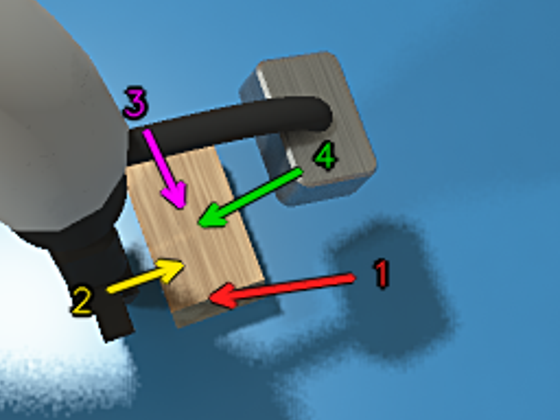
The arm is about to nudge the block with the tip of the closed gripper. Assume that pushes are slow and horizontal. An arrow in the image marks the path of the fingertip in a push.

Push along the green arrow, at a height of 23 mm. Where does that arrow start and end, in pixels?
From (298, 171) to (203, 222)

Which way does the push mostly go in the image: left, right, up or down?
left

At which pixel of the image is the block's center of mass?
(193, 232)

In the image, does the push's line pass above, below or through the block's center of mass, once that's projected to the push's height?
Through it

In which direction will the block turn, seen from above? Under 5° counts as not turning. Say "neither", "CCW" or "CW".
neither
